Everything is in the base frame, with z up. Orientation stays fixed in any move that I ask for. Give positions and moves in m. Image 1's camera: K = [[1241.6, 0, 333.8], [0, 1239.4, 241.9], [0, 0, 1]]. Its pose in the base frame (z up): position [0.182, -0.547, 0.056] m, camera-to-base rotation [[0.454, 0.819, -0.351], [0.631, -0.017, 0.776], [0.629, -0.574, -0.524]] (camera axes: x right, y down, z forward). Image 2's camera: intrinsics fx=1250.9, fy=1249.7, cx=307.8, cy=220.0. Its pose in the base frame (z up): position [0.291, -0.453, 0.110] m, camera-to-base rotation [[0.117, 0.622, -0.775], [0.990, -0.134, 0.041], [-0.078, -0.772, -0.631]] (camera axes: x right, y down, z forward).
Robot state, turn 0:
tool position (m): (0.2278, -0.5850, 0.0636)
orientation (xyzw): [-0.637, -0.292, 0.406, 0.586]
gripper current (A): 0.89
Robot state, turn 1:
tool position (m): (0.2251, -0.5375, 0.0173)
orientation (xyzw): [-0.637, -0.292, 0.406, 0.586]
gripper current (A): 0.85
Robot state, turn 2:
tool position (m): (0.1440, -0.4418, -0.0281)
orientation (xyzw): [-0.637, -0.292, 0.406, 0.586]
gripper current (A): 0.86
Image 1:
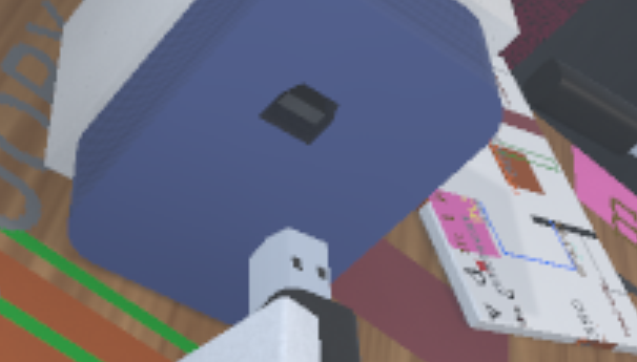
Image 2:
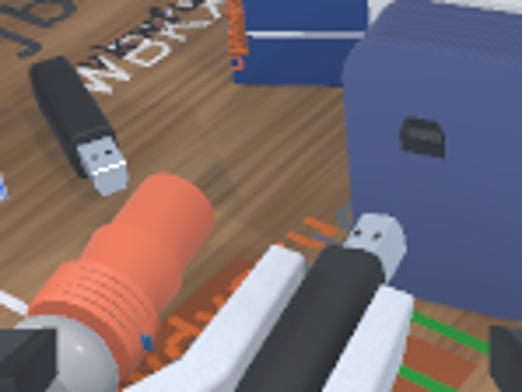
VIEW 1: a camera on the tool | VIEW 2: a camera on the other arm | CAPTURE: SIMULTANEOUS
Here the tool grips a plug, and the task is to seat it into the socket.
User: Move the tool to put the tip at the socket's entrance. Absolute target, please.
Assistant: (0.1249, -0.4311, -0.0235)

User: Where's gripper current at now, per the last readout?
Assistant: 0.86 A

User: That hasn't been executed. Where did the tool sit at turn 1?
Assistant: (0.2251, -0.5375, 0.0173)
